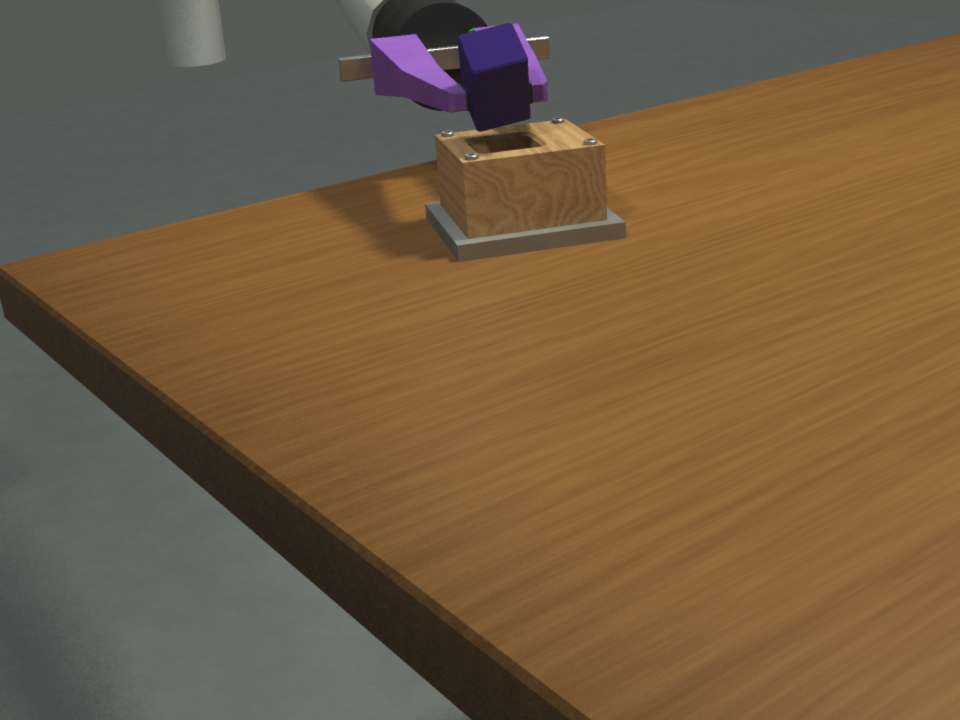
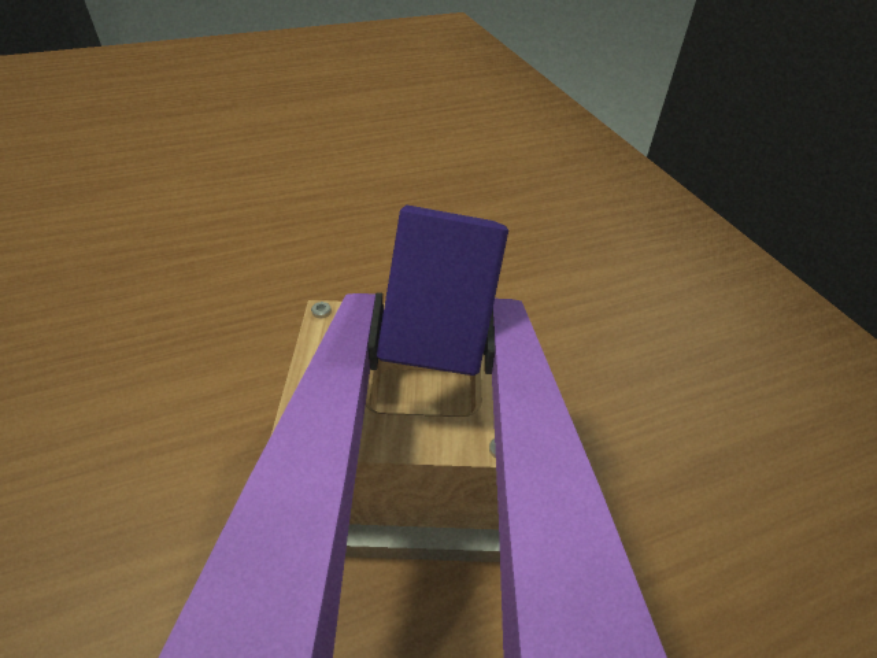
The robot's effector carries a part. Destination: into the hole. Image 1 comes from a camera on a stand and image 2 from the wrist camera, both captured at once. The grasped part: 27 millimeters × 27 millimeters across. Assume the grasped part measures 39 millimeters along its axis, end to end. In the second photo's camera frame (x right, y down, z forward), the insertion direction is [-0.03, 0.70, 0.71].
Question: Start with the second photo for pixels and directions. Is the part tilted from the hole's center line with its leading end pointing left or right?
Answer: Left
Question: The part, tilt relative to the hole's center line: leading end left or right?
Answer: Left
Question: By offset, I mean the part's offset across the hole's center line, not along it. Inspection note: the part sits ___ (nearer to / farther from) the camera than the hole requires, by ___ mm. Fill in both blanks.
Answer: Nearer to, 7.8 mm
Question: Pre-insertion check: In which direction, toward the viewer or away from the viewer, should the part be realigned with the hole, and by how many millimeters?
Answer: Away from the viewer, 7.8 mm
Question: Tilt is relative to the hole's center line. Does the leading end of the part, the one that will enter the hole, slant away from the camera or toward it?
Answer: toward
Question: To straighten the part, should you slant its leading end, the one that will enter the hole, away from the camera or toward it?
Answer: away
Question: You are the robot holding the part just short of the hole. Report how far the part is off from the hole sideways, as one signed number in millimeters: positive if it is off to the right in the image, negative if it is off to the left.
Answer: +0.8 mm
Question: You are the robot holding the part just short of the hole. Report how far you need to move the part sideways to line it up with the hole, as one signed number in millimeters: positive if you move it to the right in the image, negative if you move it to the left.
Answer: -0.8 mm
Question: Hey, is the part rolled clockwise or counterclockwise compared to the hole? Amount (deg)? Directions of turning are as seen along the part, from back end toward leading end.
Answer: 0 degrees
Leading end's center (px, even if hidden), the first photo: (496, 107)
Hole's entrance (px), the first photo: (504, 142)
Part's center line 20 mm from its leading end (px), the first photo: (494, 77)
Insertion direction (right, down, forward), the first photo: [0.07, 0.92, 0.39]
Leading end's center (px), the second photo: (427, 354)
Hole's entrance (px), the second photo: (424, 369)
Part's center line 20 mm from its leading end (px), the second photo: (440, 284)
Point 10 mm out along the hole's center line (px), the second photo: (424, 346)
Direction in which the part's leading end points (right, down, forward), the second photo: [-0.18, 0.96, 0.23]
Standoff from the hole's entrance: 15.3 mm
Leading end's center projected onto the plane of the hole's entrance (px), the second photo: (426, 389)
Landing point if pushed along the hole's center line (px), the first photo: (498, 139)
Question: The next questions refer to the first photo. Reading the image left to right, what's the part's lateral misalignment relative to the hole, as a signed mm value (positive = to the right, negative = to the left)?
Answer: -2.8 mm
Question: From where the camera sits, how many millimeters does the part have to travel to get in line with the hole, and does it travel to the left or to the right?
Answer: 2.8 mm, to the right
